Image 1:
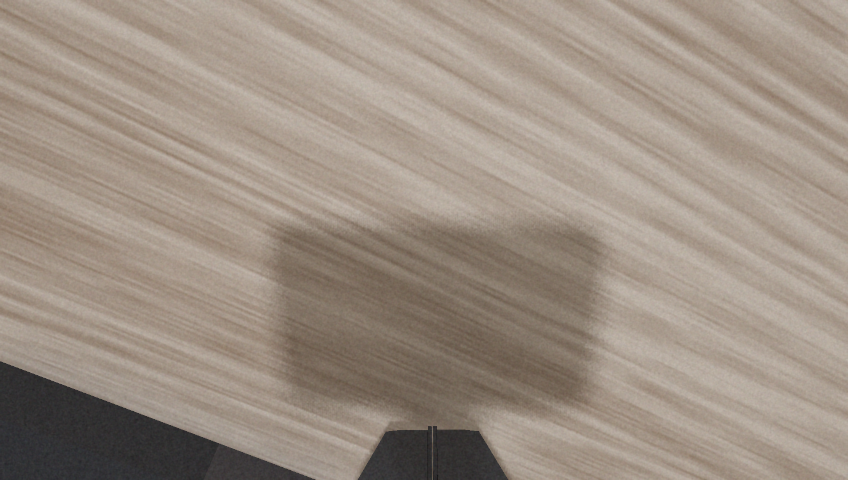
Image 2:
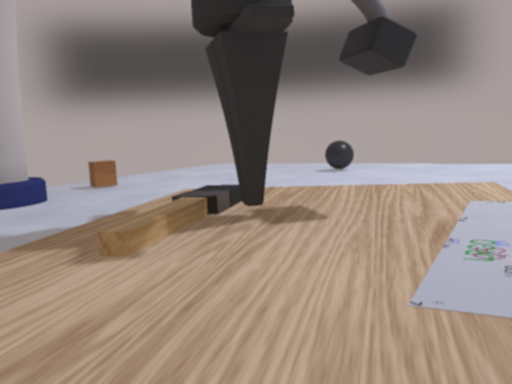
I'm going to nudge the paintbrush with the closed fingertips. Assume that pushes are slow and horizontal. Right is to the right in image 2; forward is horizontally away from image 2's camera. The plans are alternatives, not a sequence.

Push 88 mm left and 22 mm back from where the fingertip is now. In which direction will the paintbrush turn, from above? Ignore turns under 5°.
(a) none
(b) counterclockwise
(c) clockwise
c

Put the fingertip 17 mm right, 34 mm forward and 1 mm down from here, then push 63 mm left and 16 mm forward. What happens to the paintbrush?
It slides, and turns counterclockwise by about 20° (seen from above).

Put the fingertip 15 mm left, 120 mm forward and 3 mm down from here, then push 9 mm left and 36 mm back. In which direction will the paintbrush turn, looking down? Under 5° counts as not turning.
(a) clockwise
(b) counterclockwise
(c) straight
c

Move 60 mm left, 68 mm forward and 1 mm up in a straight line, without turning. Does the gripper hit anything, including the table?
Yes.

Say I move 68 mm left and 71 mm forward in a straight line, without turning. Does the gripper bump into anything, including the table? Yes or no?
Yes
